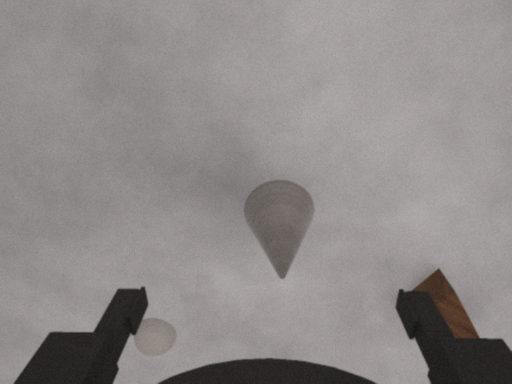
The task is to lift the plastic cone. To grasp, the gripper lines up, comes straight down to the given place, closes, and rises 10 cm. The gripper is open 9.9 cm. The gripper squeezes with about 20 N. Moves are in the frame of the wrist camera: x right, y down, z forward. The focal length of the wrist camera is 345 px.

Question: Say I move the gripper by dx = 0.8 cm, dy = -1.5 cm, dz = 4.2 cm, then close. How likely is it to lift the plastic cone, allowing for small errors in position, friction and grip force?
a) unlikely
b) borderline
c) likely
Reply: b
